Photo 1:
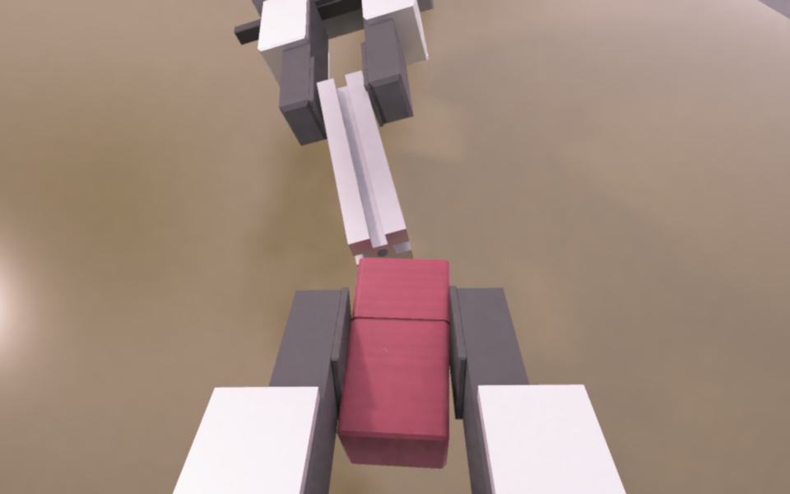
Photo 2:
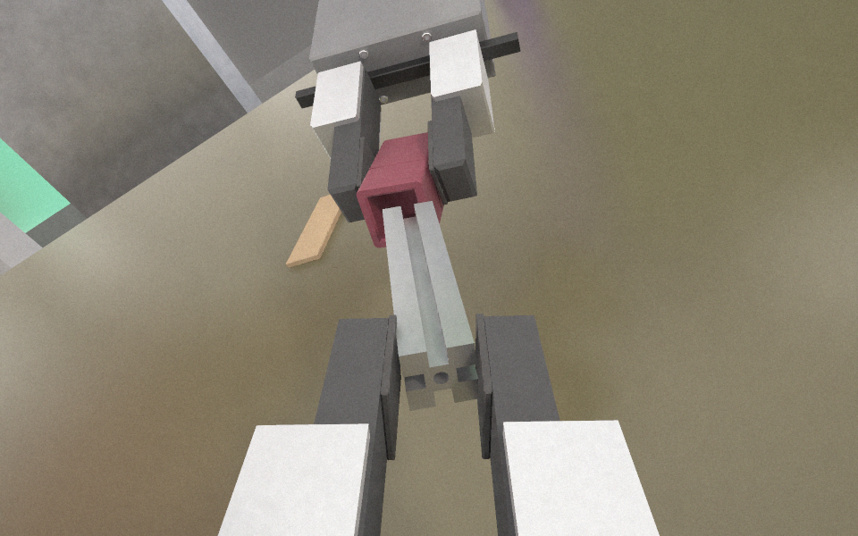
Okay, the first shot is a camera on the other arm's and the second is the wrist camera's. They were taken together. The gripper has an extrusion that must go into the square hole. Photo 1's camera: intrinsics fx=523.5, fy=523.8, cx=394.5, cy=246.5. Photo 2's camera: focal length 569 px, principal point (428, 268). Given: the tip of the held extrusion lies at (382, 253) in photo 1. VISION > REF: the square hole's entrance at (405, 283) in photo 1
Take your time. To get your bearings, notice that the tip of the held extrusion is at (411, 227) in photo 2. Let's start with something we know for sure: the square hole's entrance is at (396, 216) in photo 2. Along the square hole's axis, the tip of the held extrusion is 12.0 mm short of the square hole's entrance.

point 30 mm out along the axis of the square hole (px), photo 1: (409, 214)
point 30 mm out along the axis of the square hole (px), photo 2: (382, 255)
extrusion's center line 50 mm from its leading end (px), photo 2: (424, 296)
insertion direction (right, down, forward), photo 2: [0.14, -0.58, 0.81]
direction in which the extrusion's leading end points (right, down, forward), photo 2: [-0.12, -0.51, 0.85]
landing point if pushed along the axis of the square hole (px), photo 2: (415, 212)
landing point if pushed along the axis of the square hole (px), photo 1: (379, 282)

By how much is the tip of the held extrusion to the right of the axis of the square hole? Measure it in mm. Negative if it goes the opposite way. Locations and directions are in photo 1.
-9

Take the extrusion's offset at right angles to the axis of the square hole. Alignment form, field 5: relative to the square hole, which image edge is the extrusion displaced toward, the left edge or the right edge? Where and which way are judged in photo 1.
Left edge

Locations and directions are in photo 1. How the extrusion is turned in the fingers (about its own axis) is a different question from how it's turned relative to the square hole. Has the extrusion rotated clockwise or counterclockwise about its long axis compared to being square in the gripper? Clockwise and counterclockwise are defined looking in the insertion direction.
counterclockwise

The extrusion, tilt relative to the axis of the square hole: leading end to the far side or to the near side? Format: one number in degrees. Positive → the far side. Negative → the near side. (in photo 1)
-0.9

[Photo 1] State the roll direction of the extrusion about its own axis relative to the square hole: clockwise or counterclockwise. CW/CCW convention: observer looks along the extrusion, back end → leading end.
clockwise

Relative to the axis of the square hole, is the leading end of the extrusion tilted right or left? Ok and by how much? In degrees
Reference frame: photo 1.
right, 15.5°

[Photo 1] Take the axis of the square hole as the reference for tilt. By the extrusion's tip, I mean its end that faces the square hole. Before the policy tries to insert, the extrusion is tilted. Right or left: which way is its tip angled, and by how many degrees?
Right, 15.5 degrees

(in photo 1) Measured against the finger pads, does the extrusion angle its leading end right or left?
right
